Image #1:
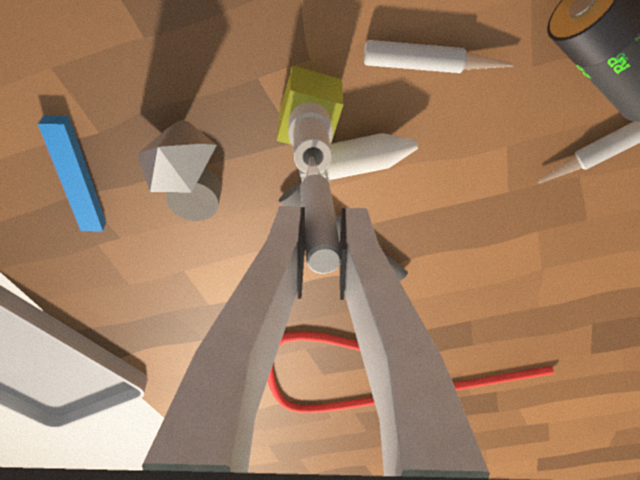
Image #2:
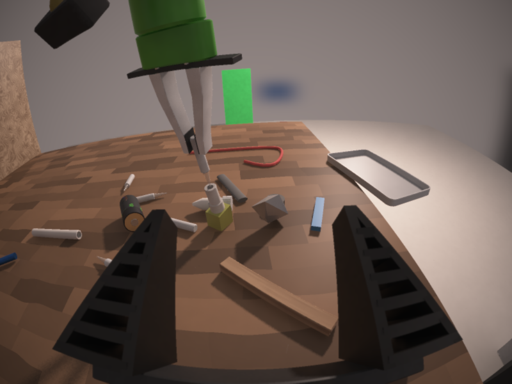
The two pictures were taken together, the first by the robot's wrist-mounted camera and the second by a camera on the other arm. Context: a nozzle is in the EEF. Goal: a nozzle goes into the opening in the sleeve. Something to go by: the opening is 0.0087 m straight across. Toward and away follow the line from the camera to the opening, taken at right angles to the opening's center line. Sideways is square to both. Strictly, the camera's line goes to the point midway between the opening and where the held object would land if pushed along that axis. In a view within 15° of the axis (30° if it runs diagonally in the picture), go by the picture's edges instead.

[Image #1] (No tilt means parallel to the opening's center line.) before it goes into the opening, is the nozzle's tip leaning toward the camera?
yes

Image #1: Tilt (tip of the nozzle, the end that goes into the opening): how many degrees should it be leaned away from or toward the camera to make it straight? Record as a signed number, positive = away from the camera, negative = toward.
1.8°

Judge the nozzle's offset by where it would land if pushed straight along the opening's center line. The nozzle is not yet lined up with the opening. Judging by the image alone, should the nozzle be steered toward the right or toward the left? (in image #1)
Toward the right

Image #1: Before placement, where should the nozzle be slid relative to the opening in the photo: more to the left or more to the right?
It should be slid more to the right.

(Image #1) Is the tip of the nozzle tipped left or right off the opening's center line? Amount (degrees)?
Left, 0.7°

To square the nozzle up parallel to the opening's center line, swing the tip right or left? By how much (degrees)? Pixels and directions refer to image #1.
Right, 0.7°
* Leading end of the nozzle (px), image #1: (311, 158)
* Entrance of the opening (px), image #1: (313, 156)
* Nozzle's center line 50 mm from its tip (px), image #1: (319, 225)
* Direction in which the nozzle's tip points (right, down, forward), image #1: [-0.08, -0.57, 0.82]
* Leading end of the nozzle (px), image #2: (210, 186)
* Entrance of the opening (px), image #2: (210, 187)
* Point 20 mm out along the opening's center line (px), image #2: (205, 174)
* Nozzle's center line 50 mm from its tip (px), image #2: (199, 151)
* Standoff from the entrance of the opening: 0.2 mm
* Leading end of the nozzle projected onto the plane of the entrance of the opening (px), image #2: (210, 186)
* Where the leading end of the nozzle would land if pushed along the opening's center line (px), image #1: (311, 157)
